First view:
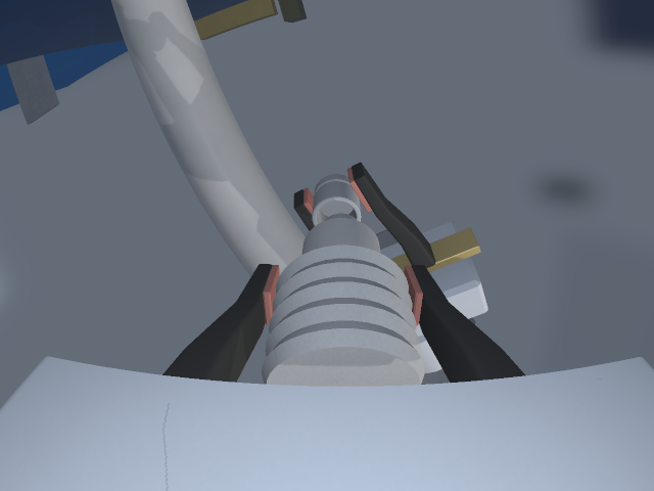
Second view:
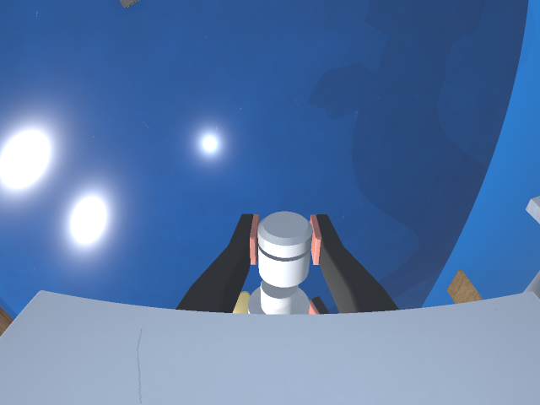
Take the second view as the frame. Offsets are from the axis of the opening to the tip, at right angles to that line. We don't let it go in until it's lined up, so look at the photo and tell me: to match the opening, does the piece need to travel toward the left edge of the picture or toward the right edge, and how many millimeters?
Toward the right edge, 1.6 mm
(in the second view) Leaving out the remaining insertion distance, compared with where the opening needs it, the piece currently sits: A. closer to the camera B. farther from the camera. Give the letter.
A
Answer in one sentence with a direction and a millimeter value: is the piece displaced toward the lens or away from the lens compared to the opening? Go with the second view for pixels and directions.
It is displaced 0.8 mm toward the lens.
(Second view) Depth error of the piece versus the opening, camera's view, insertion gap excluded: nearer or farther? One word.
nearer
